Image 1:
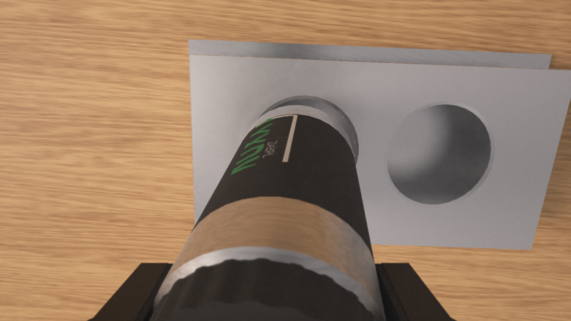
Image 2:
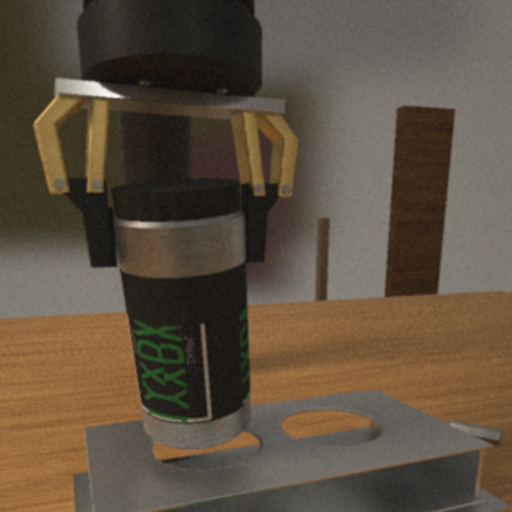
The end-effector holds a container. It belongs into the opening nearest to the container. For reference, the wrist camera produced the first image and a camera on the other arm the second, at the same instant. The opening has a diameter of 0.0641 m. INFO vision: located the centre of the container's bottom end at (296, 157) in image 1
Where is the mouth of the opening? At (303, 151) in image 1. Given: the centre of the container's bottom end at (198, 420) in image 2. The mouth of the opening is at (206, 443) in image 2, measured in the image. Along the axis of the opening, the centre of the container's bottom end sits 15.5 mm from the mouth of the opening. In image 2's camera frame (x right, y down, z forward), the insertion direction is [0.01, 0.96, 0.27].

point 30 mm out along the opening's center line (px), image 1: (306, 165)
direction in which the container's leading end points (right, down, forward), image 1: [0.10, -0.43, 0.90]
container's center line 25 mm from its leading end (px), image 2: (194, 382)
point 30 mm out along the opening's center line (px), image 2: (204, 395)
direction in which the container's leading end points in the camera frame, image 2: [0.04, 0.89, 0.45]
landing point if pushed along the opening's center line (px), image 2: (198, 444)
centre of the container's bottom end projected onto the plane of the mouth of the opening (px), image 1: (296, 150)
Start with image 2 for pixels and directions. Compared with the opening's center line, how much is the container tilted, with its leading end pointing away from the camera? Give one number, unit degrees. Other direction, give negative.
11
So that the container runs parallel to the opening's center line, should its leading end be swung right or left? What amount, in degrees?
3° left
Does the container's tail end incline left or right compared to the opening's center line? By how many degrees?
3° left
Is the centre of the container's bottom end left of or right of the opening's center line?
left
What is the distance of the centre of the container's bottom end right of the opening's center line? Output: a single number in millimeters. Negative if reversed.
-4.3
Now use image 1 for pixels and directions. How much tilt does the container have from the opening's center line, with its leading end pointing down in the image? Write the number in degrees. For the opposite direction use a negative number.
-10
